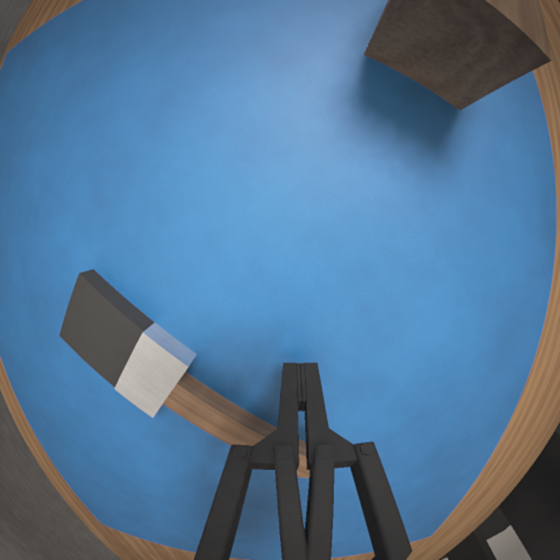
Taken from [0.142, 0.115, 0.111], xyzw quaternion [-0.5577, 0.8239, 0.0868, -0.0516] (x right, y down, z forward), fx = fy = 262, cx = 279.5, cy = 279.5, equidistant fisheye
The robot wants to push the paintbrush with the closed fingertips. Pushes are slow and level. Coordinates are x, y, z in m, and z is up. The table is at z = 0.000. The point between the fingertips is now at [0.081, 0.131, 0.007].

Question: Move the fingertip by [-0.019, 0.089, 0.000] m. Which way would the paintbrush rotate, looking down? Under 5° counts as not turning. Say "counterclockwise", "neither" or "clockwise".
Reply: clockwise

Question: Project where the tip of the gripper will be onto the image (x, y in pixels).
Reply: [166, 433]

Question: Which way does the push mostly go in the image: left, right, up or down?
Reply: left
